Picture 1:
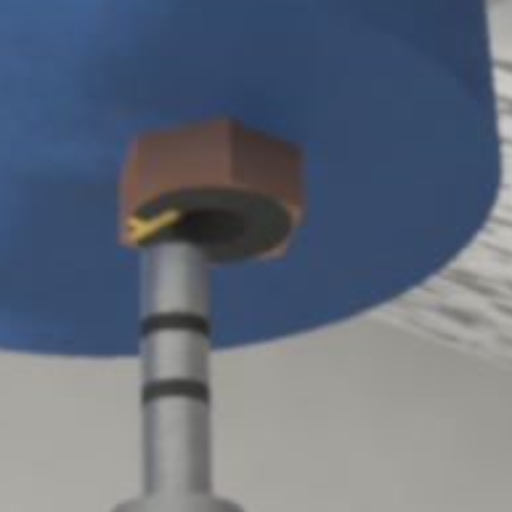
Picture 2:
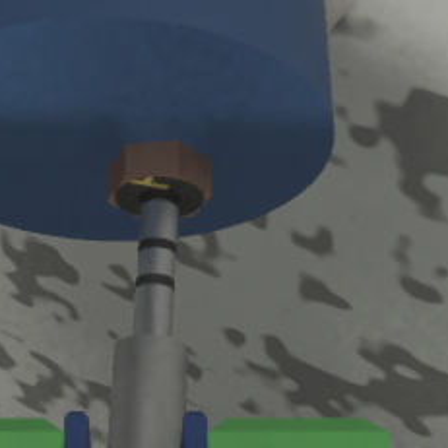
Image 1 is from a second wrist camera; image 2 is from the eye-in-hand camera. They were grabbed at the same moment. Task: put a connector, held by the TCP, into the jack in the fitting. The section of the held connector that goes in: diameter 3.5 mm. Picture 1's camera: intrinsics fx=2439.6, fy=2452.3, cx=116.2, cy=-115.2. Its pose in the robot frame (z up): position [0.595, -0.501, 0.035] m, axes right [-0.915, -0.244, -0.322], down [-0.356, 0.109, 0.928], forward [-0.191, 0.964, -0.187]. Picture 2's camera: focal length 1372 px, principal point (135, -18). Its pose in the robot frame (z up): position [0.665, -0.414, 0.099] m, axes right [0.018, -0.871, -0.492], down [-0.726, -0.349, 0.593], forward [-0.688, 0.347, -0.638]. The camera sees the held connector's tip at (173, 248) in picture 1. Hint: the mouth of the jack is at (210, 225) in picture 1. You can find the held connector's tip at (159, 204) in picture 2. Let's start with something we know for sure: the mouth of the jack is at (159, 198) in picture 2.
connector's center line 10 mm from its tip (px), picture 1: (176, 435)
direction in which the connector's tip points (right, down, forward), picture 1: [0.00, -0.84, 0.54]
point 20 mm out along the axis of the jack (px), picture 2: (156, 404)
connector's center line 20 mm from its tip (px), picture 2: (147, 416)
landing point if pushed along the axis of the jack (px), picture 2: (160, 187)
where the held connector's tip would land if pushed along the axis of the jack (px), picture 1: (173, 218)
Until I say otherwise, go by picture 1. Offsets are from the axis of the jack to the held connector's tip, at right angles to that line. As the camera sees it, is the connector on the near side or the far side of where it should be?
the near side
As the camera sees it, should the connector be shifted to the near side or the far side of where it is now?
the far side
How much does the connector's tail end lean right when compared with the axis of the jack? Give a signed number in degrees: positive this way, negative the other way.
0
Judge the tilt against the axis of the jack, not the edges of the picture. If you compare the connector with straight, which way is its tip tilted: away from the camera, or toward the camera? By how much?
Toward the camera, 3 degrees
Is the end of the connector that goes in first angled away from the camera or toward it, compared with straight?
toward
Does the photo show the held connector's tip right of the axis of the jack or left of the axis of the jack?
left
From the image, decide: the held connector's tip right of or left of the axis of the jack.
left
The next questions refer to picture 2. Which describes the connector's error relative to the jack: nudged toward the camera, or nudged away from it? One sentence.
It's nudged toward the camera.
